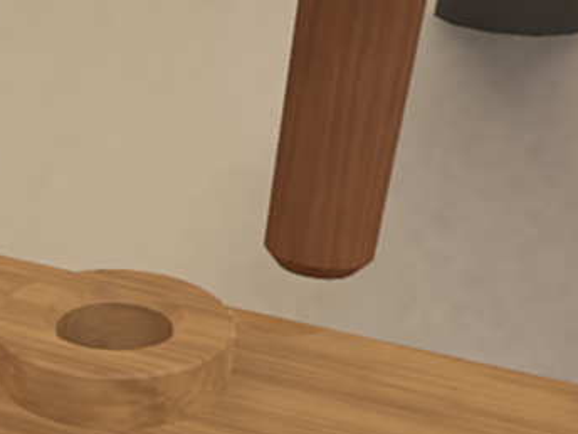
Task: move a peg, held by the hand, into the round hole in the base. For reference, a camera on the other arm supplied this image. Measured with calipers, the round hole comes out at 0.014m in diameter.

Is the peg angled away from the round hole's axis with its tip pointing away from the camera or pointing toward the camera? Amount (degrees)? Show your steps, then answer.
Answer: Tip at (316,266)
20 mm back along its center line: (346,86)
If it were straight, that would be at (339,89)
The difference has a component of 4.1 px away from the camera
At about 2.56 px/mm, that's 4.1 / 2.56 = 1.6 mm
Its rear end leans asin(1.6 / 20) = 5° that way, so its tip points toward the camera
=> 5° toward
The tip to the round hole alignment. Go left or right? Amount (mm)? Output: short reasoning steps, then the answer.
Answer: Tip at (316,266), round hole at (114,317)
Gap along the axis ≈ 3.5 mm
Pushed straight in, it lands at (312,293)
Its miss has a component of 195.7 px right
Scale that way ≈ 8.26 px/mm
Offset = 195.7 / 8.26 = 23.7 mm
=> 23.7 mm left
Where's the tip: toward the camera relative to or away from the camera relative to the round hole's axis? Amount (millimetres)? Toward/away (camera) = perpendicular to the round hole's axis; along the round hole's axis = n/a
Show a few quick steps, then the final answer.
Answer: Tip at (316,266), round hole at (114,317)
Gap along the axis ≈ 3.5 mm
Pushed straight in, it lands at (312,293)
Its miss has a component of 35.4 px away from the camera
Scale that way ≈ 3.58 px/mm
Offset = 35.4 / 3.58 = 9.9 mm
=> 9.9 mm away
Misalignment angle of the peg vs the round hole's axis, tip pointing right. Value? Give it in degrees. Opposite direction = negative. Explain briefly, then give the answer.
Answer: Tip at (316,266)
20 mm back along its center line: (346,86)
If it were straight, that would be at (339,89)
The difference has a component of 8.8 px right
At about 9.12 px/mm, that's 8.8 / 9.12 = 1.0 mm
Its rear end leans asin(1.0 / 20) = 3° that way, so its tip points left
=> -3
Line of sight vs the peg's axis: 73°
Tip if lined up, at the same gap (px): (114,289)
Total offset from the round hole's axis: 25.7 mm
